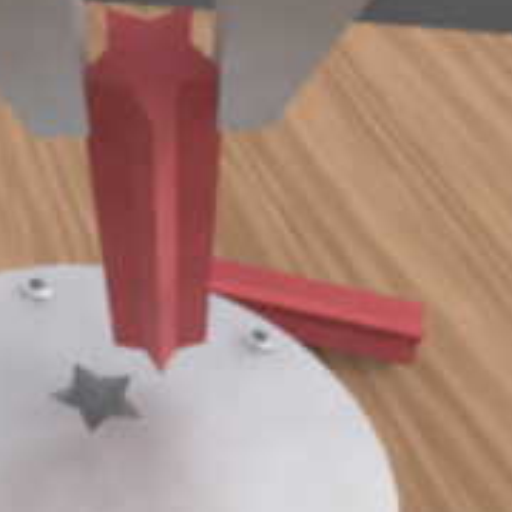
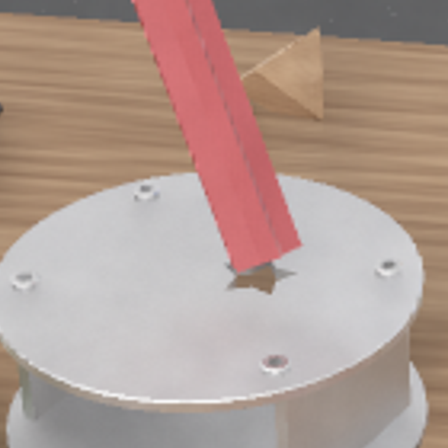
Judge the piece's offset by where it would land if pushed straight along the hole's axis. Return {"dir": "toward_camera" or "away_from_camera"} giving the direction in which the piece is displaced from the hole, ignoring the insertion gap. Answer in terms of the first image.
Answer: {"dir": "away_from_camera"}
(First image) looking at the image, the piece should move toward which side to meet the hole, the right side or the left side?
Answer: the left side
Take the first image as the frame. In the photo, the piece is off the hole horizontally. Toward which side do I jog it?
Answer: The left side
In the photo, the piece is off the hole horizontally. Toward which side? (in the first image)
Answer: The right side
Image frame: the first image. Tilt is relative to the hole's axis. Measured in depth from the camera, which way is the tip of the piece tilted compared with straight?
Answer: Away from the camera
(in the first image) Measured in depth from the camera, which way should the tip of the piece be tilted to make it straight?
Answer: Toward the camera
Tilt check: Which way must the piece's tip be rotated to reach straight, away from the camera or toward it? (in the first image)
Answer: The tip must be rotated 30° toward the camera.
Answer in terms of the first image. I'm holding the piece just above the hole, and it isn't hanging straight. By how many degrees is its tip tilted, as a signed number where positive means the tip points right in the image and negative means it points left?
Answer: 7°
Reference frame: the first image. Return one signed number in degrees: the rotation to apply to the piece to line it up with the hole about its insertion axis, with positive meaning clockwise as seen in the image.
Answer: 10
